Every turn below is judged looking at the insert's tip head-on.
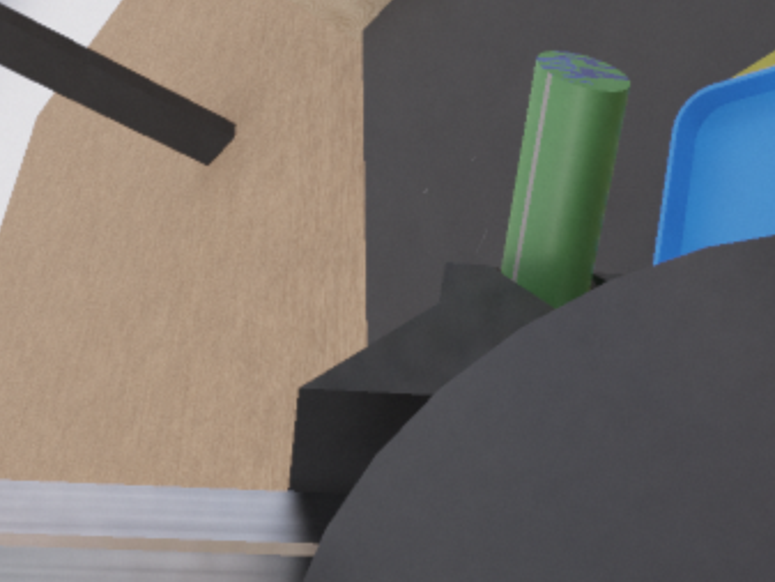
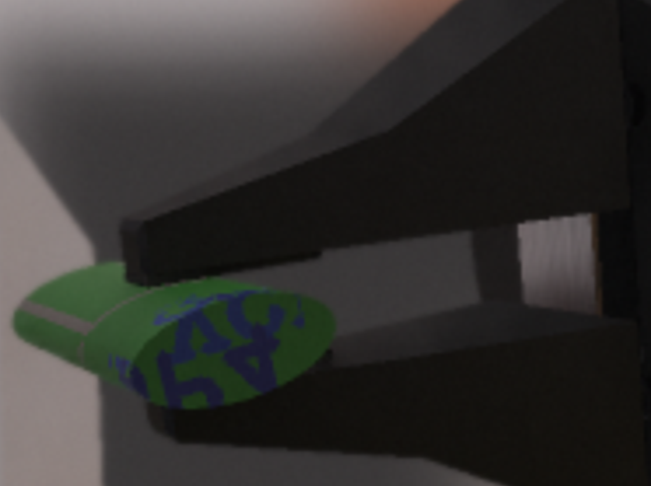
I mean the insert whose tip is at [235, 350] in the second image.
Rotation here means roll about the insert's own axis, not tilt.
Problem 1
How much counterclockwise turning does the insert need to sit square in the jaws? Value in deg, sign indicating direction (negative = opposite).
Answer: -6
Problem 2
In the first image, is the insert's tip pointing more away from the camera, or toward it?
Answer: away
